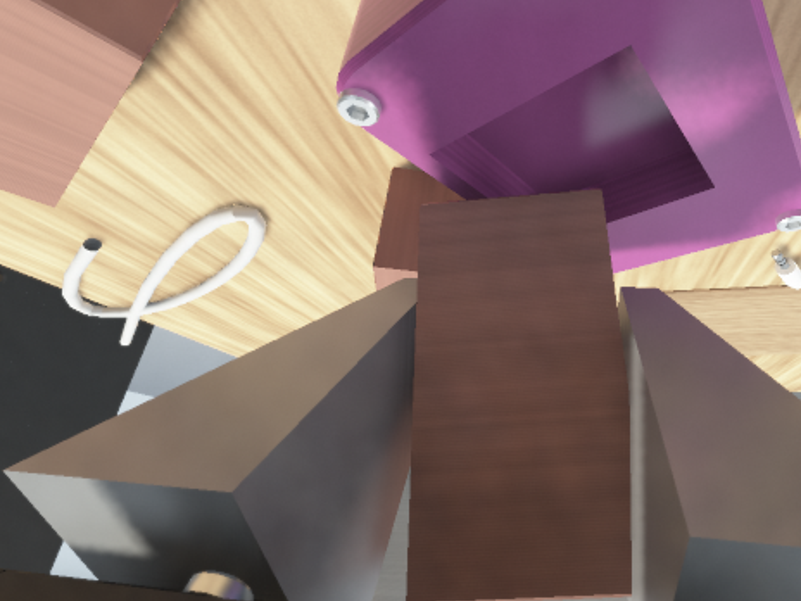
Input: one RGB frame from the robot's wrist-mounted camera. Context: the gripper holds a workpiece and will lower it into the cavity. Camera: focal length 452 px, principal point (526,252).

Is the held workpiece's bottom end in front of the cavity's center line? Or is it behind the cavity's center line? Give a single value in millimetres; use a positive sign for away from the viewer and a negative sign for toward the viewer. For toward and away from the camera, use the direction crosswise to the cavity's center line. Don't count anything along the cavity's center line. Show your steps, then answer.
Tip at (518,232), cavity at (578,171)
Gap along the axis ≈ 3.1 mm
Pushed straight in, it lands at (518,220)
Its miss has a component of 47.7 px away from the viewer
Scale that way ≈ 2.82 px/mm
Offset = 47.7 / 2.82 = 16.9 mm
Answer: 16.9
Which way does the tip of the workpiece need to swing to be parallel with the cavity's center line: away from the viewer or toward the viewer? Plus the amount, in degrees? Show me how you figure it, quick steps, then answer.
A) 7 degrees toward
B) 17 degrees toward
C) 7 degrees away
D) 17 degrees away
If it were straight, the workpiece would be seen about 59° from end-on
It's seen about 66° from end-on
Its rear end leans 66 - 59 = 7° away from the viewer, so its tip points toward the viewer
Answer: C
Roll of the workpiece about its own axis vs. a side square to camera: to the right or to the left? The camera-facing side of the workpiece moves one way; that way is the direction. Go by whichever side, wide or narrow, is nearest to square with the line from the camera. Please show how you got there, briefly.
Across its tip, its midline runs from (444,238) to (593,226)
Square to the camera, that would run from (443,236) to (592,228)
So it's rolled about 4° to the left
Answer: left
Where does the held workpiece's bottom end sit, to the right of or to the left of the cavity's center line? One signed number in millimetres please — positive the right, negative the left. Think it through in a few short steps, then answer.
Tip at (518,232), cavity at (578,171)
Gap along the axis ≈ 3.1 mm
Pushed straight in, it lands at (518,220)
Its miss has a component of 59.5 px to the left
Scale that way ≈ 4.89 px/mm
Offset = 59.5 / 4.89 = 12.2 mm
Answer: -12.2
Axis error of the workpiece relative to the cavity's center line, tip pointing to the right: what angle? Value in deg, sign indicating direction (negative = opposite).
-4
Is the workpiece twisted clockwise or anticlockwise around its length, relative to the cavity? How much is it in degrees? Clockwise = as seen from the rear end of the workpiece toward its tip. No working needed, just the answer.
32 degrees clockwise
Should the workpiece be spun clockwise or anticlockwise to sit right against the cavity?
anticlockwise
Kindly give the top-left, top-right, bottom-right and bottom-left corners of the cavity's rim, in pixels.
(428,154), (630,44), (715,187), (548,242)
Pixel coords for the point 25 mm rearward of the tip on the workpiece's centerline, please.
(524,347)
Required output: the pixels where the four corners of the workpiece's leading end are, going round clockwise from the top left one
(423,203), (598,188), (588,253), (459,263)
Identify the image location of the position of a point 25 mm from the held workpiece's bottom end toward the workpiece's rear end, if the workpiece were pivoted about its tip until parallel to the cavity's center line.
(514,344)
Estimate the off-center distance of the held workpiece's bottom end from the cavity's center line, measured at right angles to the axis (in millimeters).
20.8
